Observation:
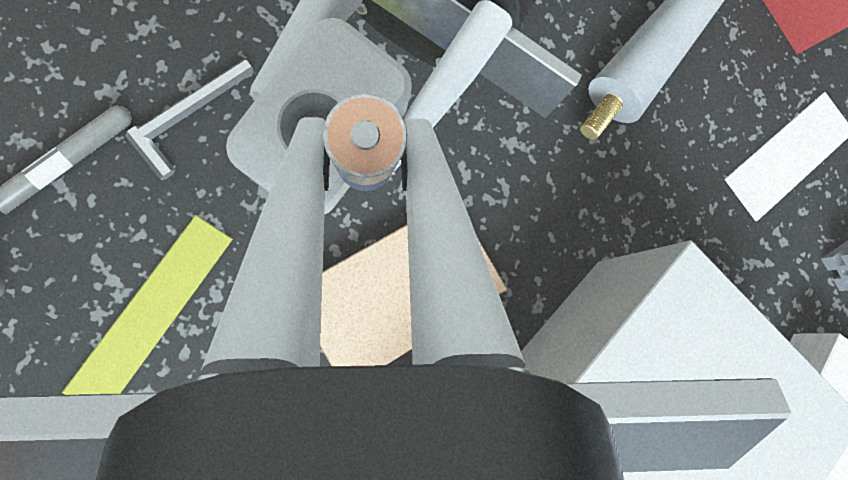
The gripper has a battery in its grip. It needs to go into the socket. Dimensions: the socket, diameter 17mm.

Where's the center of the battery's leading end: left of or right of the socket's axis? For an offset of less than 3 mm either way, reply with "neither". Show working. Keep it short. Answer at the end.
Tip at (365, 161), socket at (314, 126)
Gap along the axis ≈ 2.9 mm
Pushed straight in, it lands at (365, 163)
Its miss has a component of 51.3 px right
Scale that way ≈ 4.03 px/mm
Offset = 51.3 / 4.03 = 12.7 mm
Final answer: Right

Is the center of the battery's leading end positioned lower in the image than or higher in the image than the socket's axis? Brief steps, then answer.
Tip at (365, 161), socket at (314, 126)
Gap along the axis ≈ 2.9 mm
Pushed straight in, it lands at (365, 163)
Its miss has a component of 36.5 px down in the image
Scale that way ≈ 4.01 px/mm
Offset = 36.5 / 4.01 = 9.1 mm
Final answer: Lower

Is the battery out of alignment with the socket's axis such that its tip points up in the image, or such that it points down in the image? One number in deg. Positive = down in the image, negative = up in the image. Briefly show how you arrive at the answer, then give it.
Tip at (365, 161)
50 mm back along its center line: (365, 135)
If it were straight, that would be at (361, 128)
The difference has a component of 7.4 px down in the image
At about 5.9 px/mm, that's 7.4 / 5.9 = 1.3 mm
Its rear end leans asin(1.3 / 50) = 1° that way, so its tip points up in the image
Final answer: -1
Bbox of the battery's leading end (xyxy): [336, 132, 394, 190]
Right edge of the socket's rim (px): (348, 126)
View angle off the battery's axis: 5°
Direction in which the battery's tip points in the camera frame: [-0.09, -0.03, 1.00]
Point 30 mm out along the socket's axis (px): (300, 101)
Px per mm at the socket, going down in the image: 4.0
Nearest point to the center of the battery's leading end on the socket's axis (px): (313, 124)
